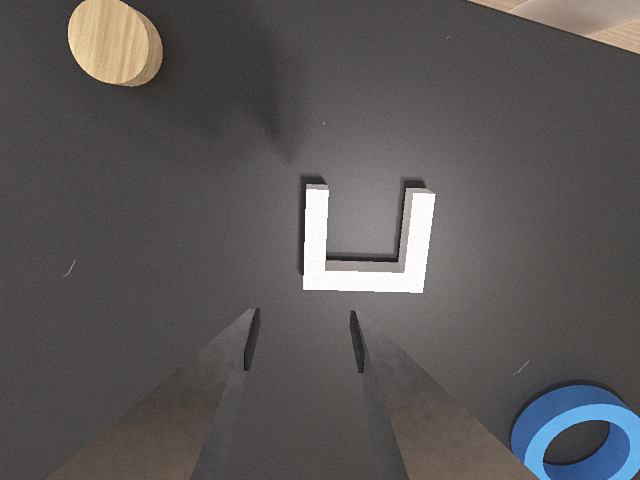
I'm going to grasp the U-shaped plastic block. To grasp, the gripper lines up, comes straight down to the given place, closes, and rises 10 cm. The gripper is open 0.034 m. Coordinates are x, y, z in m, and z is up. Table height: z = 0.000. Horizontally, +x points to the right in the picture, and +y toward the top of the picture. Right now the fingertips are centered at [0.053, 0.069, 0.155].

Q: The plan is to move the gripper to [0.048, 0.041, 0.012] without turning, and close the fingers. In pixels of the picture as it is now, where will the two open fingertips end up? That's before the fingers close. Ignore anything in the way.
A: [279, 257] and [324, 258]

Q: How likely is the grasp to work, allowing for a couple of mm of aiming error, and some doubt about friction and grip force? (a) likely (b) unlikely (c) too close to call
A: c

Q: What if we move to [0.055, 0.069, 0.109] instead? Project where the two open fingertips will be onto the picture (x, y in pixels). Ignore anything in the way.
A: [276, 271] and [345, 272]

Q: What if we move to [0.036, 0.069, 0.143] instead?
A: [222, 302] and [305, 304]

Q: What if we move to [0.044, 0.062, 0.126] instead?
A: [250, 298] and [324, 300]

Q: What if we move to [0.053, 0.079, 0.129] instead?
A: [267, 265] and [345, 267]

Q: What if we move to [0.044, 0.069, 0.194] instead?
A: [211, 384] and [331, 386]

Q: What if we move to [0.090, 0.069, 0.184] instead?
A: [368, 361] and [476, 363]

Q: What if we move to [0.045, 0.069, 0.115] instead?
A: [253, 275] and [324, 277]
